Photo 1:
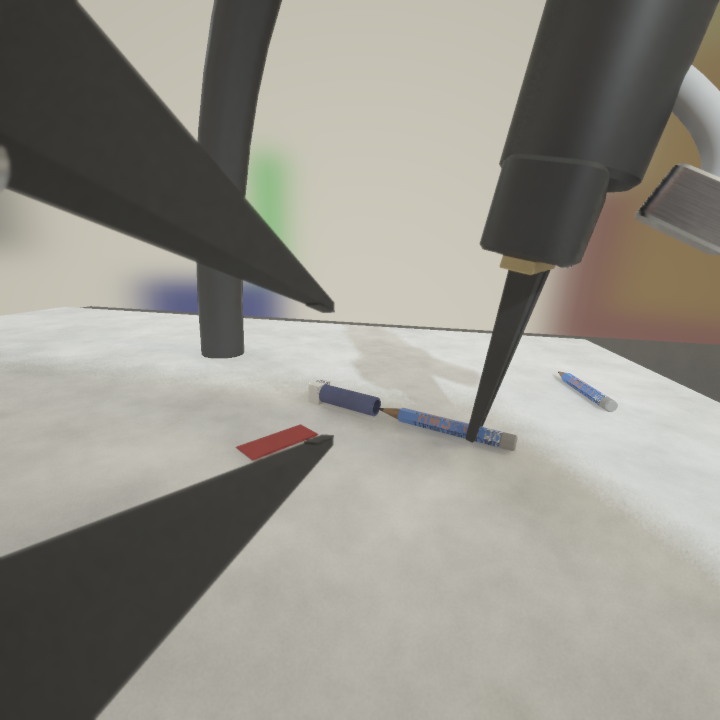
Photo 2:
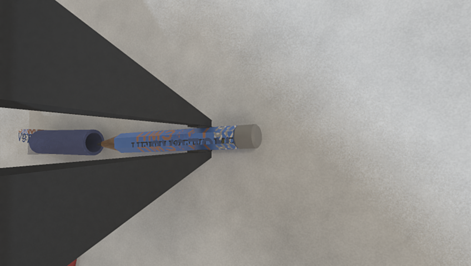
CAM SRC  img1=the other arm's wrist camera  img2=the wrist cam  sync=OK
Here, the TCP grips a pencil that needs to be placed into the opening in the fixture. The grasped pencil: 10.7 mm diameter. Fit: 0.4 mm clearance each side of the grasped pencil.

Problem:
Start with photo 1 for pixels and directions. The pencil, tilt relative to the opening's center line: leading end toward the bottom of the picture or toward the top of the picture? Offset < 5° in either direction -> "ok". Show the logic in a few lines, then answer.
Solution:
Leading end at x=378, y=408
50 mm back along its center line: x=441, y=424
If it were straight, that would be at x=440, y=425
The difference has a component of 0.9 px toward the top of the picture
At about 1.42 px/mm, that's 0.9 / 1.42 = 0.6 mm
Its rear end leans asin(0.6 / 50) = 1° that way, so its leading end points toward the bottom of the picture
=> ok
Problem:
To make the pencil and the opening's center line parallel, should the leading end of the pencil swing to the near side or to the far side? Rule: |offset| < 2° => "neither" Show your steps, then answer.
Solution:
If it were straight, the pencil would be seen about 65° from end-on
It's seen about 68° from end-on
Its rear end leans 68 - 65 = 3° to the far side, so its leading end points to the near side
=> Far side
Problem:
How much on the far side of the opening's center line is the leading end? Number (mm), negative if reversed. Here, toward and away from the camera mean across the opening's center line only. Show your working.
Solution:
Photo 1: leading end at x=378, y=408, opening at x=376, y=407
Photo 2: leading end at x=97, y=144, opening at x=94, y=142
Let g be the gap along the axis, d the offset away from photo 1's camera, and s the offset downward in photo 1
s ≈ 0.9 mm
In photo 1 it looks 1.9 mm out along the axis: 0.9 g + 0.43 d = 1.9
In photo 2 it looks 1.0 mm across the axis (down is positive): -0.9 d + 0.43 s = 1.0
Solving: g = 2.4 mm, d = -0.7 mm
=> -0.7
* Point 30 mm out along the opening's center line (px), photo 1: x=412, y=416
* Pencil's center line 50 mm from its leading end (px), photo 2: x=167, y=140
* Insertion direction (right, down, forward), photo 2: [-0.89, 0.01, 0.45]
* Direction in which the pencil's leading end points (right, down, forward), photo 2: [-0.90, 0.05, 0.44]
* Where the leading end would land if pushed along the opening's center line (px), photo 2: x=94, y=144
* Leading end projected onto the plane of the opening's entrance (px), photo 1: x=375, y=408
